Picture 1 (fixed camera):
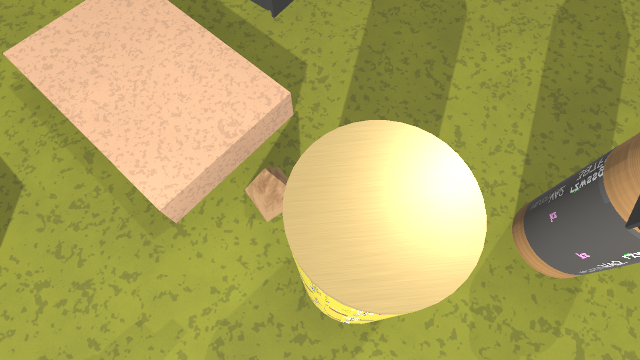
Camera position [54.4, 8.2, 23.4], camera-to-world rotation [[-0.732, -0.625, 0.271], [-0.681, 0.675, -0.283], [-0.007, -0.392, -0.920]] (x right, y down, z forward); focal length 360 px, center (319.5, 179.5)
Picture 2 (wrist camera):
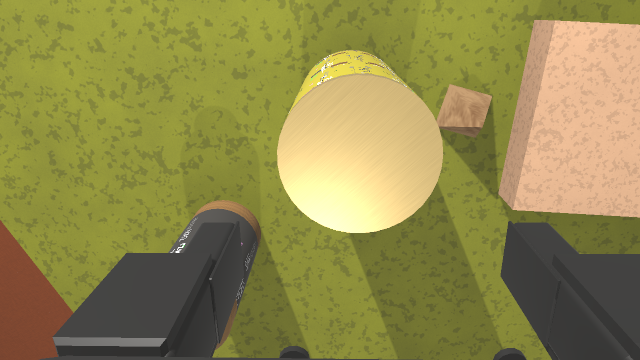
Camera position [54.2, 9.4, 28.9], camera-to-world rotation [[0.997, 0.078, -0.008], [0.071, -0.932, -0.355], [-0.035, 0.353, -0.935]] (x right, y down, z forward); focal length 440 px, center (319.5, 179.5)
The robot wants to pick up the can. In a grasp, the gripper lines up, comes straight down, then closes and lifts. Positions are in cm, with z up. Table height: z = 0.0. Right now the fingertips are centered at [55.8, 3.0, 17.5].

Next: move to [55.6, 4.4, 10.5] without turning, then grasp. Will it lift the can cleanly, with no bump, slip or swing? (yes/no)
yes

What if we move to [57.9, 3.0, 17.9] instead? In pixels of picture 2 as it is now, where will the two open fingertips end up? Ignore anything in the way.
[313, 262] and [586, 263]

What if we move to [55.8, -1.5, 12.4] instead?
[264, 280] and [439, 281]

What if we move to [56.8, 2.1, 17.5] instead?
[275, 278] and [531, 279]
